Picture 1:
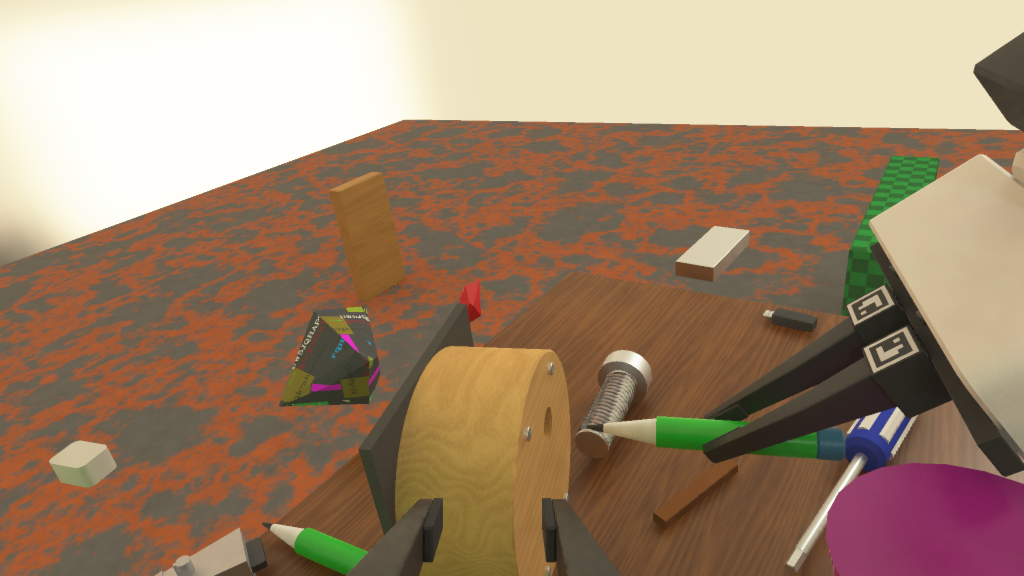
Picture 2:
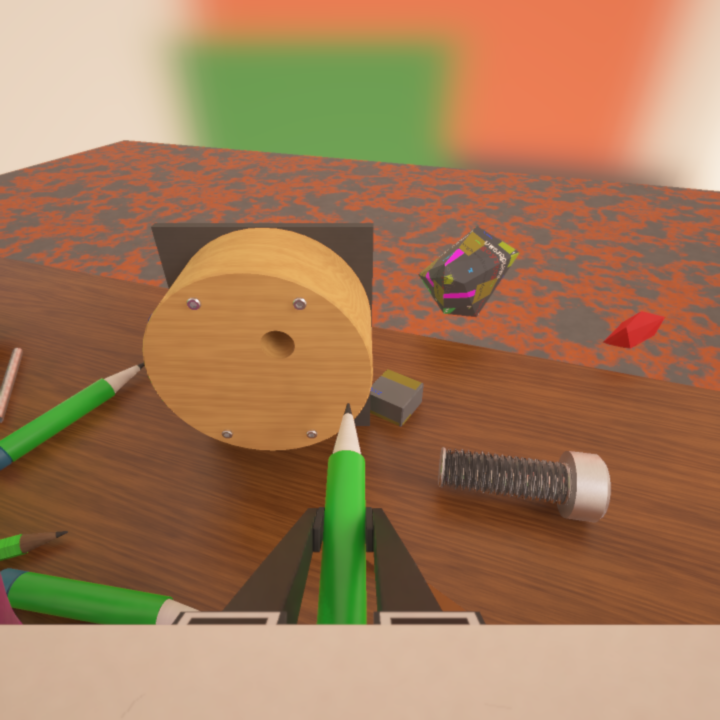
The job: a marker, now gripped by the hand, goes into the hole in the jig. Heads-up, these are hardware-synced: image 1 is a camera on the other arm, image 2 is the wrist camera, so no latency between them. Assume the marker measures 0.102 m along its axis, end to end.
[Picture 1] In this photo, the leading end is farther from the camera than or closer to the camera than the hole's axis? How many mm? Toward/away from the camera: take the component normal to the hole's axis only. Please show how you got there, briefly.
Picture 1: leading end at [586, 426], hole at [548, 424]
Picture 2: leading end at [348, 404], hole at [277, 345]
Let g be the gap along the axis, d the offset away from picture 1's camera, and s the offset downward in picture 1
s ≈ -0.1 mm
In picture 1 it looks 17.0 mm out along the axis: 0.97 g + 0.22 d = 17.0
In picture 2 it looks 33.5 mm across the axis (right is positive): 0.93 d - 0.38 s = 33.5
Solving: g = 9.4 mm, d = 36.0 mm
Answer: Farther, 36.0 mm
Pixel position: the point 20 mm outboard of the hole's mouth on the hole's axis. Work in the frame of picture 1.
[599, 427]
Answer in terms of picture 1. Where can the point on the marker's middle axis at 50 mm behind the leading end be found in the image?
[705, 434]
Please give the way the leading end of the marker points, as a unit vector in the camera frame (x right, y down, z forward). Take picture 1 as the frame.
[-0.96, -0.01, 0.28]
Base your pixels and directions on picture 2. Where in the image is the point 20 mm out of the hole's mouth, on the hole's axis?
[269, 377]
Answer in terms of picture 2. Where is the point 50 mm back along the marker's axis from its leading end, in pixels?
[345, 510]
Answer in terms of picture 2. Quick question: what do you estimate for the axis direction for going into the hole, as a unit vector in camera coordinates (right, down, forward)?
[0.00, -0.60, 0.80]
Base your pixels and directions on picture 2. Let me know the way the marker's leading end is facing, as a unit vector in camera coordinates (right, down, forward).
[0.00, -0.60, 0.80]
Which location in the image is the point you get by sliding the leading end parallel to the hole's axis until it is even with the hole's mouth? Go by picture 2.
[348, 389]
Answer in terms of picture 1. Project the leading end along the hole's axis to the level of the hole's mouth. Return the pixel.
[566, 425]
